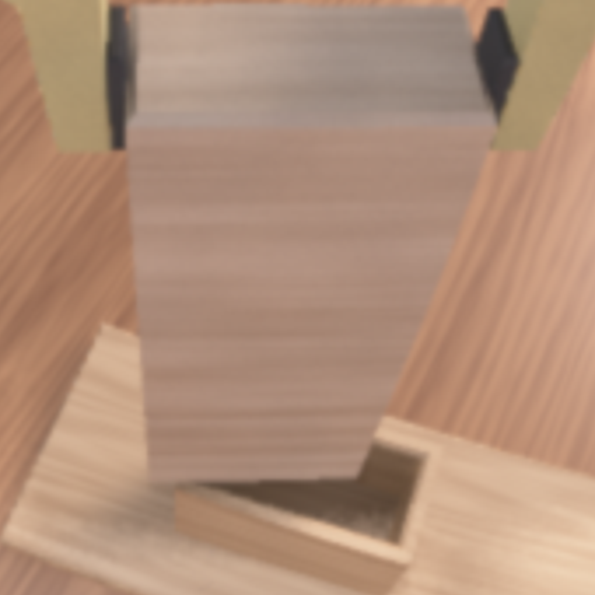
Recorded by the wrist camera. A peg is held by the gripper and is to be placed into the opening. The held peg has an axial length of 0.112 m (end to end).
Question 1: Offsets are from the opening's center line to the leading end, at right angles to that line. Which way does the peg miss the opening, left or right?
left
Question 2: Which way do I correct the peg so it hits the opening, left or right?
right
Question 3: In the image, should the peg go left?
No
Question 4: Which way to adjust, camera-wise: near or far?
Near.
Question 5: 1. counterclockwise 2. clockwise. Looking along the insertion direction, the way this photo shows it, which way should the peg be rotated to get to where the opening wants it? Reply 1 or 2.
2
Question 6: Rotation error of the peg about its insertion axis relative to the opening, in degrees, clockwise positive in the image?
-21
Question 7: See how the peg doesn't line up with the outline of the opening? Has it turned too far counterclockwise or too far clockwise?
counterclockwise
